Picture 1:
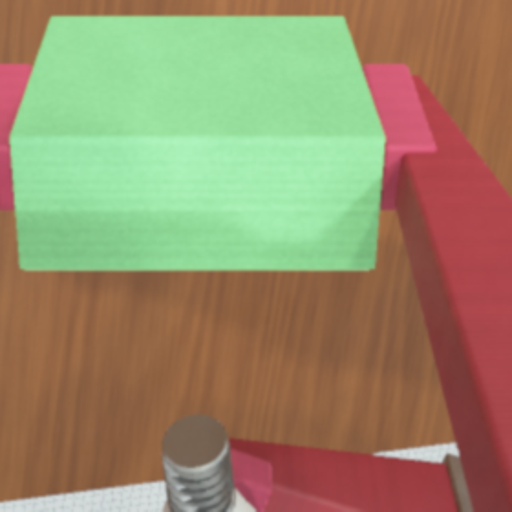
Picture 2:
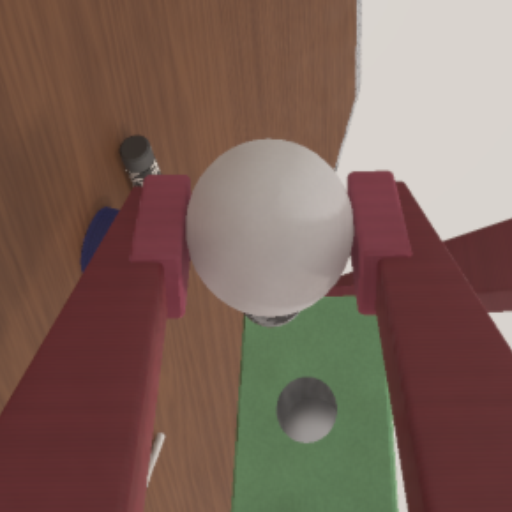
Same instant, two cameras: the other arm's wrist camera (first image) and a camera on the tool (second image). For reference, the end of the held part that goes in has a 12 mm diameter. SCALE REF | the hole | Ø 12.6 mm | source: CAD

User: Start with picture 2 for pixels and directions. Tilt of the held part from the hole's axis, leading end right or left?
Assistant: Left

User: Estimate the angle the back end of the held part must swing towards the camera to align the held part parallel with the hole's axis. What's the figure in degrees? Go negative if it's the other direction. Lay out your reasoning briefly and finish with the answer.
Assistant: If it were straight, the held part would be seen about 26° from end-on
It's seen about 19° from end-on
Its back end leans 26 - 19 = 7° closer to the camera, so its leading end points farther from the camera
Final answer: -7

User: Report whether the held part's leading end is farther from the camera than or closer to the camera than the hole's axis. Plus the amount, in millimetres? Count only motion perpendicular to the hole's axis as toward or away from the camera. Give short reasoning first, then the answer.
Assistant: Picture 2: leading end at (271, 291), hole at (306, 408)
Picture 1: leading end at (194, 440), hole at (198, 187)
Let g be the gap along the axis, d the offset away from picture 2's camera, and s the offset to the right in picture 2
s ≈ 0.0 mm
In picture 2 it looks 17.8 mm out along the axis: 0.33 g + 0.94 d = 17.8
In picture 1 it looks 40.3 mm out along the axis: 0.78 g - 0.2 d + 0.59 s = 40.3
Solving: g = 51.9 mm, d = 0.7 mm
Final answer: 0.7 mm farther

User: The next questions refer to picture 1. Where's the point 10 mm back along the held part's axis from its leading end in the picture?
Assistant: (200, 490)

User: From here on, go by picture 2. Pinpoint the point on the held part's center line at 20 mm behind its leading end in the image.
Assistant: (270, 242)

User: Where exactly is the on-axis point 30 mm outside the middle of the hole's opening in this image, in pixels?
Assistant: (288, 348)

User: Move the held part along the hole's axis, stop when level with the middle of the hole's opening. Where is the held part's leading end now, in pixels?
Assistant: (305, 405)

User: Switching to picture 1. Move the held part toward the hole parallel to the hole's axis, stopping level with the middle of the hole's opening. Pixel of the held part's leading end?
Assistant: (194, 186)
